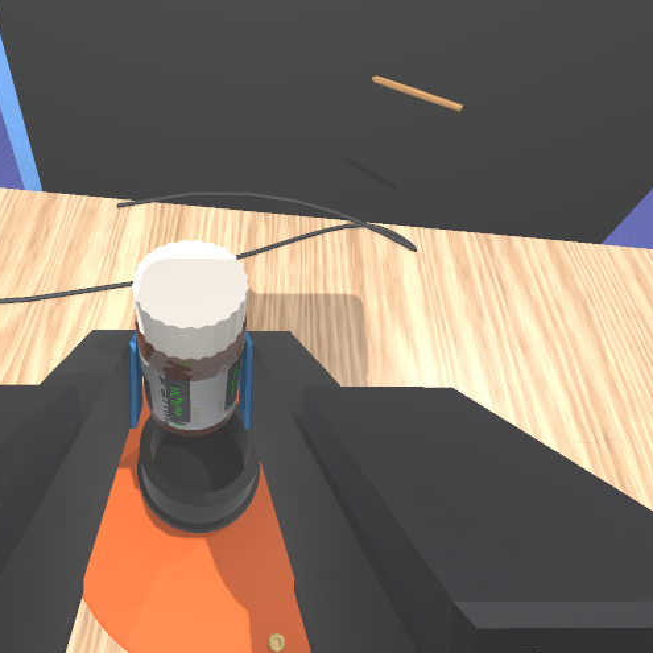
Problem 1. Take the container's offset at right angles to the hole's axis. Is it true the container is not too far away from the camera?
No
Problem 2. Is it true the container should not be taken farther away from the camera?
Yes
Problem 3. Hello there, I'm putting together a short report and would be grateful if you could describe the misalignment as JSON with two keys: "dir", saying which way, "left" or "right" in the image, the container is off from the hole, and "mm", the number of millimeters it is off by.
{"dir": "left", "mm": 3.7}
